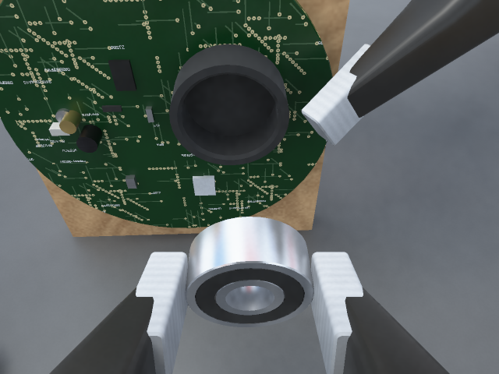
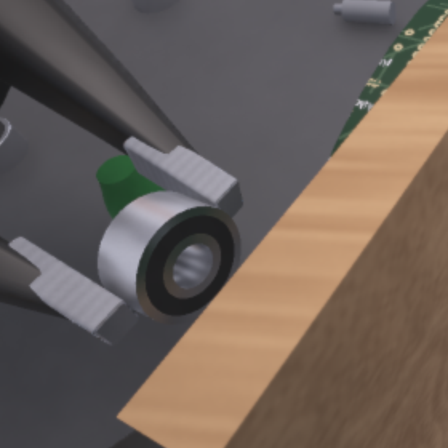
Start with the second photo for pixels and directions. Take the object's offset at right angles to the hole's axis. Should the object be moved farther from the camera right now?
No

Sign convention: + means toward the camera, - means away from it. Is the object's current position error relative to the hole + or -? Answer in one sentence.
The error is -.

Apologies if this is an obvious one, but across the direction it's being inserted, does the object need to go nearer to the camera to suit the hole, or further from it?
nearer

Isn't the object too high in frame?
No
